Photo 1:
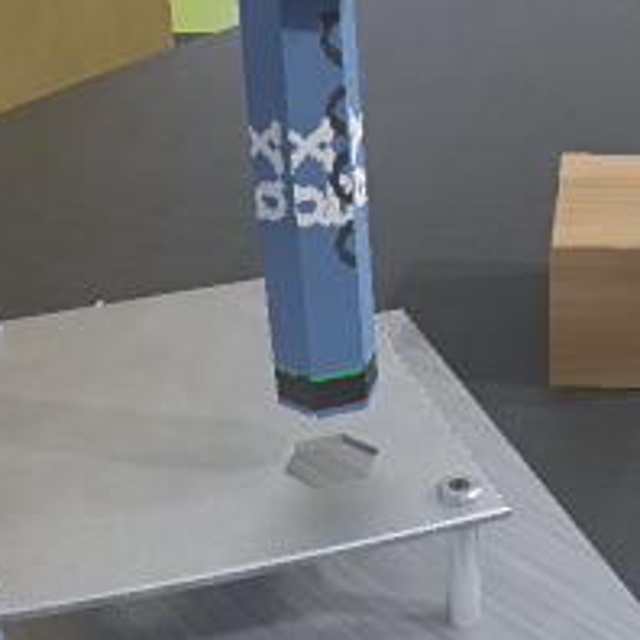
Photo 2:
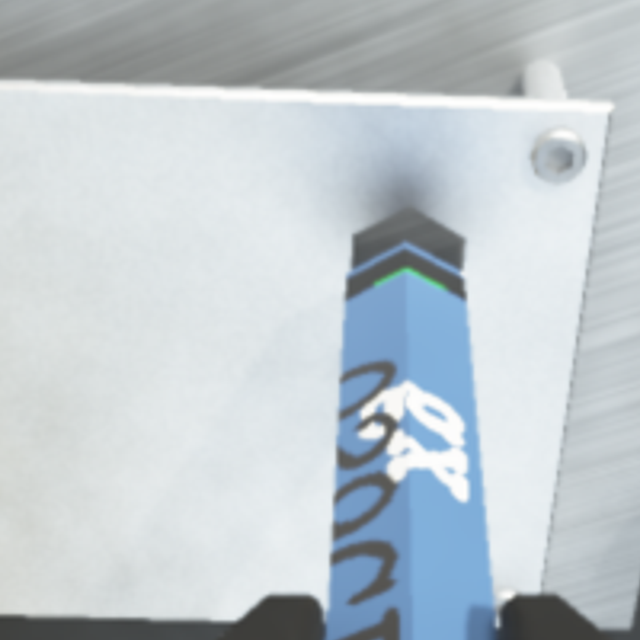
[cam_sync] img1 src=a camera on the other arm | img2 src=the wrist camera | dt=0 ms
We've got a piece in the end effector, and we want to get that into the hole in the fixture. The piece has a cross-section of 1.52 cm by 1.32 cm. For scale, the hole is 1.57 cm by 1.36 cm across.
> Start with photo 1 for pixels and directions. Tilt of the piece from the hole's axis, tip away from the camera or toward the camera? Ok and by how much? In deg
0 degrees

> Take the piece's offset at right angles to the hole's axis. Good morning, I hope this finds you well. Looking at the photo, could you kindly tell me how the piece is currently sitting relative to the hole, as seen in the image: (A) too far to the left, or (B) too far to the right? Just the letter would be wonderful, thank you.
B

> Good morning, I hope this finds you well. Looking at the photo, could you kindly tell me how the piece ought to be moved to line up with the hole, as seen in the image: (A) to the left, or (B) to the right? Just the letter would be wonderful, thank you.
A

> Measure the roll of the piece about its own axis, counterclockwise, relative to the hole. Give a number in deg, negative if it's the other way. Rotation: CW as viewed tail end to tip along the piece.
2
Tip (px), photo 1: (329, 394)
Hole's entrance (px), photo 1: (328, 459)
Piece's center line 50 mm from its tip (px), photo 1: (300, 52)
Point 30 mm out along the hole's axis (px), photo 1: (310, 274)
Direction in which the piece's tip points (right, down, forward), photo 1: [0.05, 0.93, 0.37]
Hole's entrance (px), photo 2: (407, 266)
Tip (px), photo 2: (405, 302)
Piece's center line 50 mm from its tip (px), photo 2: (409, 600)
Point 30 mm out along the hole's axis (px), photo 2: (410, 407)
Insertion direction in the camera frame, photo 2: [0.00, -0.63, 0.77]
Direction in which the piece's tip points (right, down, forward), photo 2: [0.00, -0.63, 0.77]
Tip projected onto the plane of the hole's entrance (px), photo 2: (404, 258)
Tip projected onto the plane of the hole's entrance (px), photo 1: (335, 456)
